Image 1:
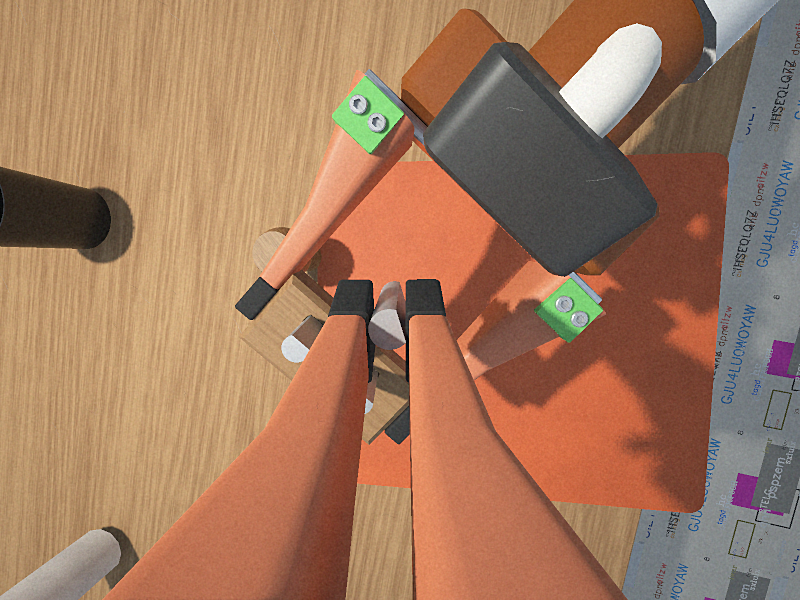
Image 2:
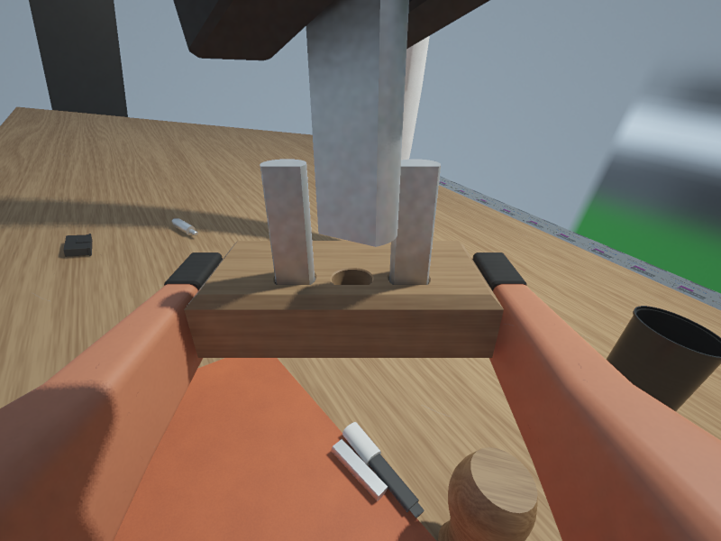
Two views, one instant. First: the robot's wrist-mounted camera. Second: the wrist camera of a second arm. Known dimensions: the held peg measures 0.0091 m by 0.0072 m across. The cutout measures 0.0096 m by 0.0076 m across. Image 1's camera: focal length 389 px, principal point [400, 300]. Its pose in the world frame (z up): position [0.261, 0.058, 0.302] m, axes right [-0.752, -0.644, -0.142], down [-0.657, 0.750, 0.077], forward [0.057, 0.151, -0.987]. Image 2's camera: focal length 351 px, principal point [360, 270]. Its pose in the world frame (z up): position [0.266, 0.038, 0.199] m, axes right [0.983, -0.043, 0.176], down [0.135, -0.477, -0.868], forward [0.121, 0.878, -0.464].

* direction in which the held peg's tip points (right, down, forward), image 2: [0.00, 0.89, 0.46]
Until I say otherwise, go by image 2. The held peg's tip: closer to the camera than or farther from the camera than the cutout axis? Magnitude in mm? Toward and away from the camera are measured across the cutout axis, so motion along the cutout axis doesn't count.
closer, 33.7 mm
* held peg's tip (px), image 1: [395, 295]
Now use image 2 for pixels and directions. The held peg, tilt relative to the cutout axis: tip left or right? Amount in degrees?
right, 0.1°
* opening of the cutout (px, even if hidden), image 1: [340, 349]
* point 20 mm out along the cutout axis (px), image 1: [331, 368]
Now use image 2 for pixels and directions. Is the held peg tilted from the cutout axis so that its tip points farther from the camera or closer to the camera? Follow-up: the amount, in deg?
closer, 1.1°
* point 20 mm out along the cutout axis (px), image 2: [350, 194]
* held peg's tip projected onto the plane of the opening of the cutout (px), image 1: [396, 283]
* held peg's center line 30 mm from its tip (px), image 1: [390, 320]
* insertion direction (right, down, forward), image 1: [0.01, -0.19, 0.98]
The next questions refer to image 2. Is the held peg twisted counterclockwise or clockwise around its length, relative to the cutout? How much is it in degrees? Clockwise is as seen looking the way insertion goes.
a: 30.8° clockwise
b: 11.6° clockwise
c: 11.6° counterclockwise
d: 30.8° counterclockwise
a
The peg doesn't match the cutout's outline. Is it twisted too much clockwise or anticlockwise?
clockwise
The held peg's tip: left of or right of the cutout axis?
right
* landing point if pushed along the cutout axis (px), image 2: [358, 389]
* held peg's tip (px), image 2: [357, 232]
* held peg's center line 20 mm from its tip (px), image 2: [356, 23]
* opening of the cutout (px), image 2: [352, 277]
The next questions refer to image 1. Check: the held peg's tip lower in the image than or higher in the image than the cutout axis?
higher
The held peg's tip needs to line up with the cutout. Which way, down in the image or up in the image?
down
